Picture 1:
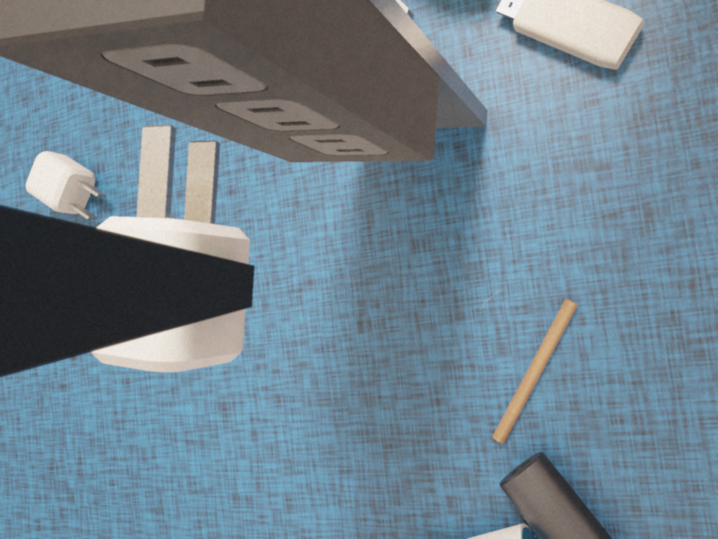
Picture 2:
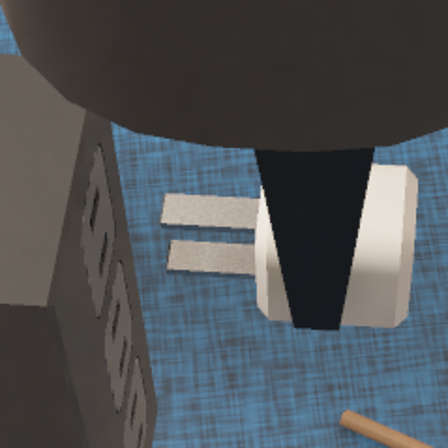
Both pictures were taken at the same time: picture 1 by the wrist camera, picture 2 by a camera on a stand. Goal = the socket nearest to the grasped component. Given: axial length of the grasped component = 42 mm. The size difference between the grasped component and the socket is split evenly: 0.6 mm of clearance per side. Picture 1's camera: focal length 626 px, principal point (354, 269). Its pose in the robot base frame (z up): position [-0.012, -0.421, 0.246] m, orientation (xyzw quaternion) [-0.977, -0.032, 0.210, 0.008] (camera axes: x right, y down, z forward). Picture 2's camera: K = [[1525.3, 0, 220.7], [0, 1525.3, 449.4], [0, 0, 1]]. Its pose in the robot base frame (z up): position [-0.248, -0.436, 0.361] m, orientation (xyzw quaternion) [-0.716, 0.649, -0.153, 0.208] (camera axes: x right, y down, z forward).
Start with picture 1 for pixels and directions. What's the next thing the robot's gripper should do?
It's lined up and straight, so slide it straight in.
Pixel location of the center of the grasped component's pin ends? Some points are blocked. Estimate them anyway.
(183, 133)
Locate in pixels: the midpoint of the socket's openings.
(189, 73)
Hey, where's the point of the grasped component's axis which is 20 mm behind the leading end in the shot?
(176, 241)
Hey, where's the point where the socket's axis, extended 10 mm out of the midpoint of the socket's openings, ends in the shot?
(185, 126)
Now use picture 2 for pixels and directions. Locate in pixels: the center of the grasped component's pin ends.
(164, 234)
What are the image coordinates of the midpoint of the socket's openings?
(99, 232)
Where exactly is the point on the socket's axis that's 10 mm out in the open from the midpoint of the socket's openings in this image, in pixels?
(156, 236)
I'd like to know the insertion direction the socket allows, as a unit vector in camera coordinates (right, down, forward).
[-0.99, -0.07, 0.10]
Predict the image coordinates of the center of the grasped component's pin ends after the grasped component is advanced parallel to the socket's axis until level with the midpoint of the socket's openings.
(98, 230)
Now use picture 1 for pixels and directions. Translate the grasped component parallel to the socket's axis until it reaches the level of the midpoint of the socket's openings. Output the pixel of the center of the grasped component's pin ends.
(187, 72)
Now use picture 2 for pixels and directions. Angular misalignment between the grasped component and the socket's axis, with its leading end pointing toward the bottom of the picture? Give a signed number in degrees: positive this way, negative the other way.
0
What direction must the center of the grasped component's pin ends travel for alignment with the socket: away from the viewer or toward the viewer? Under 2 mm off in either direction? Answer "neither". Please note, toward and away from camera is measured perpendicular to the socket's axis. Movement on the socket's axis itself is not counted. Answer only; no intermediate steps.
neither
